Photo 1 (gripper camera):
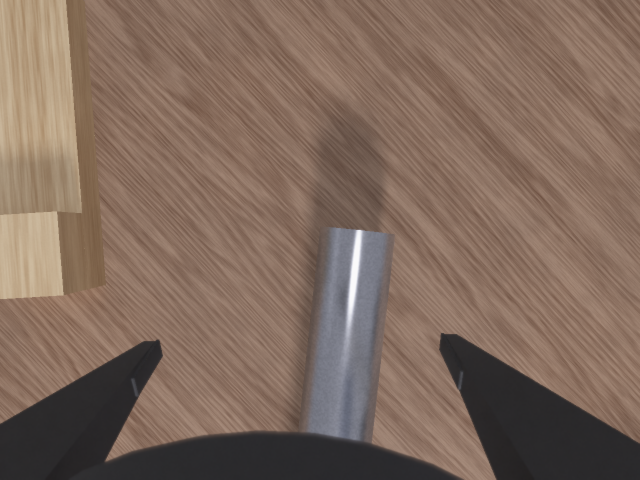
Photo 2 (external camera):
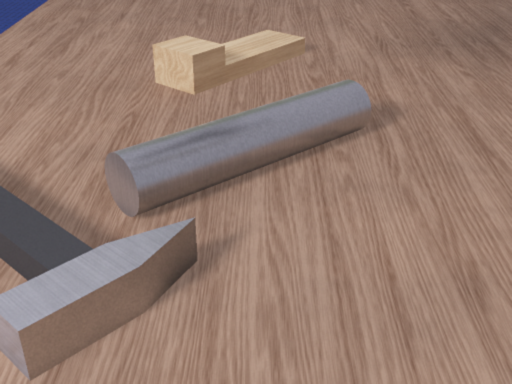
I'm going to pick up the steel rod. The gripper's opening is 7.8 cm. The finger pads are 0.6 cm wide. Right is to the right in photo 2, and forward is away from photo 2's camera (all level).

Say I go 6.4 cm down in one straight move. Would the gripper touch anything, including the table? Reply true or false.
false
